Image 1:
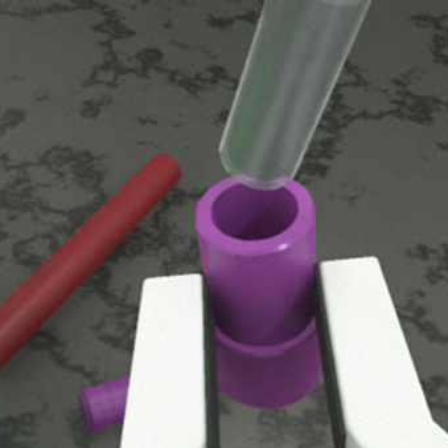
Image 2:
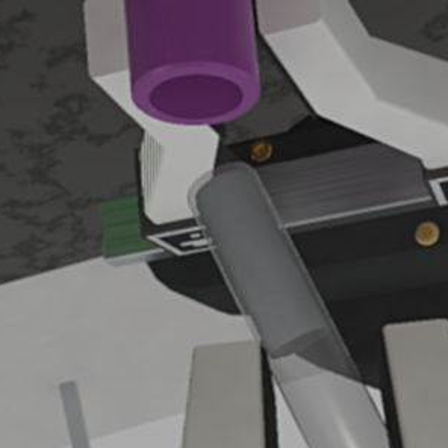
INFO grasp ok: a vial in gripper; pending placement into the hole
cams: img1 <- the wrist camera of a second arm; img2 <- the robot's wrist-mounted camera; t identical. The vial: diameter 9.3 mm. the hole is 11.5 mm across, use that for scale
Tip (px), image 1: [256, 163]
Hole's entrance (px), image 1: [254, 209]
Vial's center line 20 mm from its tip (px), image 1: [314, 8]
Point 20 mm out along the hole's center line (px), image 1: [241, 71]
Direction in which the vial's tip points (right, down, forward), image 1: [-0.27, 0.57, 0.77]
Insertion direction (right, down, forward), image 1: [0.07, 0.63, 0.77]
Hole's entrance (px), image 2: [196, 98]
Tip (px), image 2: [219, 181]
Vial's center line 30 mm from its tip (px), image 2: [326, 395]
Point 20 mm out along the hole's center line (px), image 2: [210, 254]
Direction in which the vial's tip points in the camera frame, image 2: [-0.45, -0.88, 0.16]
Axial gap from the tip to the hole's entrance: 9.9 mm
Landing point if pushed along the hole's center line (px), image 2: [212, 107]
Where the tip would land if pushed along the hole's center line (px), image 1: [261, 225]
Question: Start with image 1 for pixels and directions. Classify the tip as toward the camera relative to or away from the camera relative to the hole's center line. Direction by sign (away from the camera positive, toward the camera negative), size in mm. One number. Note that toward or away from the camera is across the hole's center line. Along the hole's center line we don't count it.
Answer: -3.1
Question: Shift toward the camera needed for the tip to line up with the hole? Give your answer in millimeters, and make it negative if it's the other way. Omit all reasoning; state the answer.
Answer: -3.1
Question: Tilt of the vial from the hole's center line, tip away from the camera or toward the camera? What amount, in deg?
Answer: Away, 4°
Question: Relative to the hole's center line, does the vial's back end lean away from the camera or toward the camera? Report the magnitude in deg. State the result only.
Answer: Toward, 4°
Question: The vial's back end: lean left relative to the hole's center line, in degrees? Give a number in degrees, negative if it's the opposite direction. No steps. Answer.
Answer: -20
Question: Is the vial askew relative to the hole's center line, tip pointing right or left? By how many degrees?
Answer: Left, 20°
